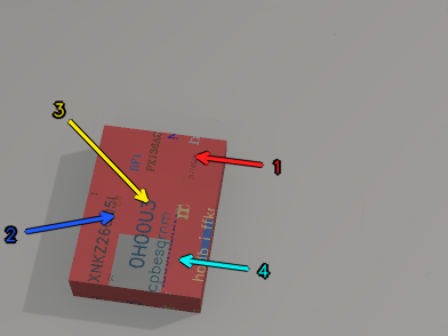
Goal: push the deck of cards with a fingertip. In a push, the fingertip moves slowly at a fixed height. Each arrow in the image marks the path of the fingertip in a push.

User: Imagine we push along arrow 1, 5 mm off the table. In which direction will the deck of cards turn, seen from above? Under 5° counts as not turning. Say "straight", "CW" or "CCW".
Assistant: CCW
